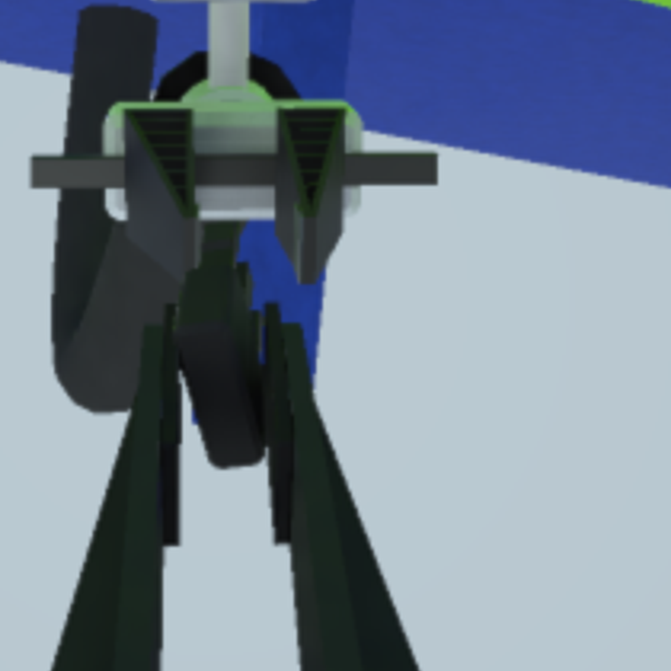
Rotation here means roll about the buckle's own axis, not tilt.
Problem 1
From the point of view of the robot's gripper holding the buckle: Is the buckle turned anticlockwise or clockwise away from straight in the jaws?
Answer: Anticlockwise
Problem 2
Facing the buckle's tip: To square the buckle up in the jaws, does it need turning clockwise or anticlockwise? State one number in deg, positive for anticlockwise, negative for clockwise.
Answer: 13
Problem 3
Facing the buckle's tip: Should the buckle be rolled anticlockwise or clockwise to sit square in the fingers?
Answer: Anticlockwise
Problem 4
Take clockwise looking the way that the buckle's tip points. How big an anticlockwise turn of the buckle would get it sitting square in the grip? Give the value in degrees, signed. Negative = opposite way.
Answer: -13
